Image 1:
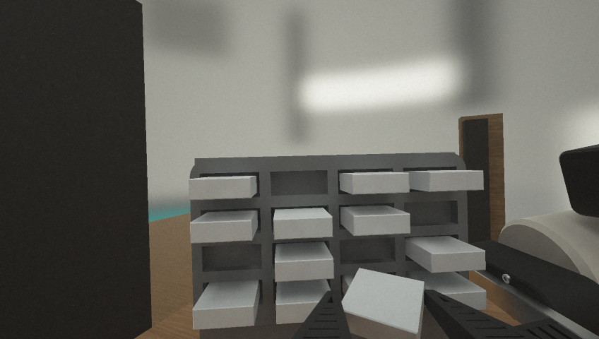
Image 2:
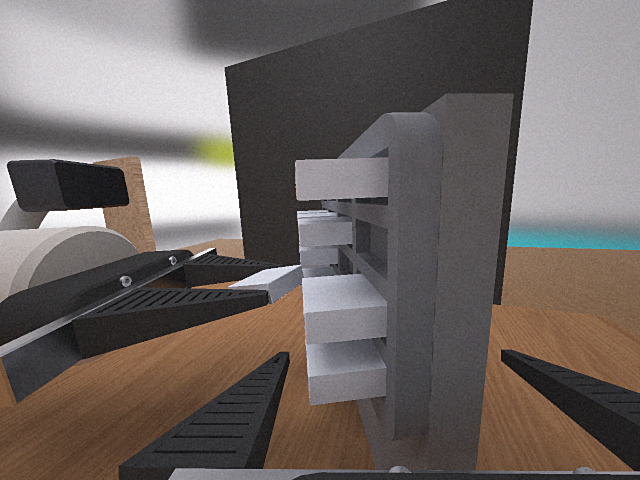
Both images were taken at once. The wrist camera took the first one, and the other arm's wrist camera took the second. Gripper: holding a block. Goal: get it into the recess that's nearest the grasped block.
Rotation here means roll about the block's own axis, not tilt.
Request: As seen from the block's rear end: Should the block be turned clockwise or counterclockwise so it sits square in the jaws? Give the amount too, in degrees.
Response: 5° clockwise

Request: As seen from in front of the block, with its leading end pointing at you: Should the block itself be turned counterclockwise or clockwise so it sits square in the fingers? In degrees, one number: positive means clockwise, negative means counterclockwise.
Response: -5

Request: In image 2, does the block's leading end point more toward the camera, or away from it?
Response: Toward

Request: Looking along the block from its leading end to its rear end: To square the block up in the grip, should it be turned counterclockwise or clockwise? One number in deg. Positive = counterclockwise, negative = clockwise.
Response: 5

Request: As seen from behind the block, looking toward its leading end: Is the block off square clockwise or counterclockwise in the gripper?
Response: Counterclockwise
